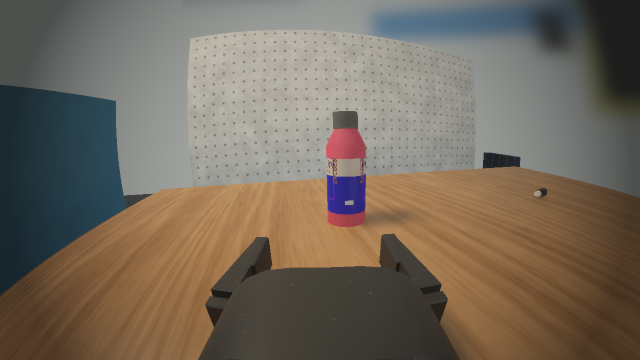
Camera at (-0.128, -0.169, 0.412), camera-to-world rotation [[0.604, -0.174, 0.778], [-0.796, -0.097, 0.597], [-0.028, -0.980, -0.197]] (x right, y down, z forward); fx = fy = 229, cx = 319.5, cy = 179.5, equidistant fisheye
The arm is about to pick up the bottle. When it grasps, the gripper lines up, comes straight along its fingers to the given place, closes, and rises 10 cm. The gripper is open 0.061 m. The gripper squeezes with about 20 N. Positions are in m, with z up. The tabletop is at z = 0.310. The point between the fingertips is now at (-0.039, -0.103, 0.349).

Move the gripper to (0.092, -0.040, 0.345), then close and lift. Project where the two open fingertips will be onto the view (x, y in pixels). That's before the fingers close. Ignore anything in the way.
(321, 193) and (374, 192)

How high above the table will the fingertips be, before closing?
0.035 m

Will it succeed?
Yes

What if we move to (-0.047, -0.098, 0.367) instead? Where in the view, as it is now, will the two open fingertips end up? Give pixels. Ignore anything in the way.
(250, 223) and (368, 222)

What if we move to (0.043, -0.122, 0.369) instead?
(368, 190) and (440, 187)
